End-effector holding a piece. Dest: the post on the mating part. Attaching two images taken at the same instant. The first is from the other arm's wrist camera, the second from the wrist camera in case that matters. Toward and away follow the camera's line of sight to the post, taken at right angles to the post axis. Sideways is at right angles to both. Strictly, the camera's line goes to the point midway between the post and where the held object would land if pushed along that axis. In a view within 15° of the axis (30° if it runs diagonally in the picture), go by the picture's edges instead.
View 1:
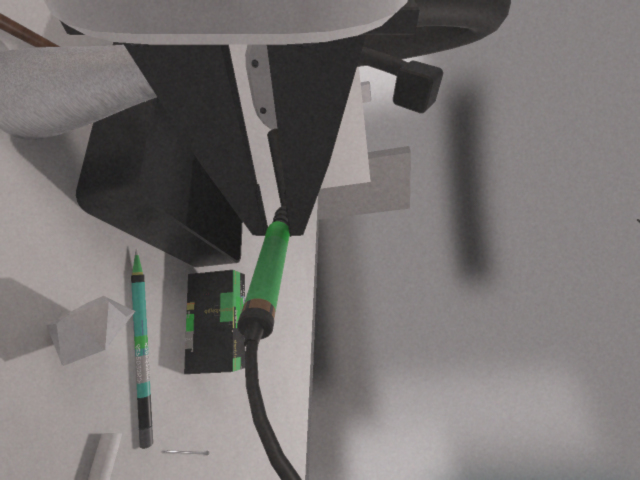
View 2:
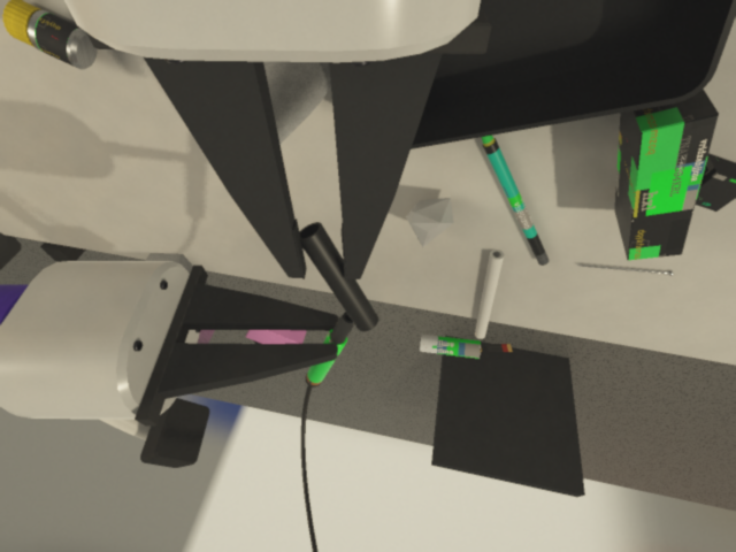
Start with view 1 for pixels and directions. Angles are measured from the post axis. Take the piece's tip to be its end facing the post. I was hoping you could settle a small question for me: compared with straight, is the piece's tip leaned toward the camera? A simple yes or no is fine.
No
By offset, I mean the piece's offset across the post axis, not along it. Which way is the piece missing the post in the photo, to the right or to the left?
It's missing it to the right.
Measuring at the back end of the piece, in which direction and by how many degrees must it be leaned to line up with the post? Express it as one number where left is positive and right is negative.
-21.6°
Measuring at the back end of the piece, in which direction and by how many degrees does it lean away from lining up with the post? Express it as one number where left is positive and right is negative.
+21.6°
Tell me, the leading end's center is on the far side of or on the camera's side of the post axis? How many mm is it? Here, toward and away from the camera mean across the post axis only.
far side, 6.3 mm
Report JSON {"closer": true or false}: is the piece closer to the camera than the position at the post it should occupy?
{"closer": false}
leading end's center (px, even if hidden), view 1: [294, 220]
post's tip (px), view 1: [283, 211]
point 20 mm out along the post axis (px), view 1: [287, 196]
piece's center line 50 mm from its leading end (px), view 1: [277, 140]
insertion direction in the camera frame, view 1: [0.00, 0.53, -0.85]
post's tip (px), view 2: [349, 317]
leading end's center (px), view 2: [368, 322]
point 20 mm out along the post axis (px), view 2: [362, 294]
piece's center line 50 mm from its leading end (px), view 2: [314, 239]
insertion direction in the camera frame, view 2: [-0.33, 0.56, 0.76]
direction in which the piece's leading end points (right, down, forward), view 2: [0.41, 0.70, 0.59]
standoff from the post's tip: 5.7 mm
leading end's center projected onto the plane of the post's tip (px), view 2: [364, 328]
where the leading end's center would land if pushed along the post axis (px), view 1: [293, 224]
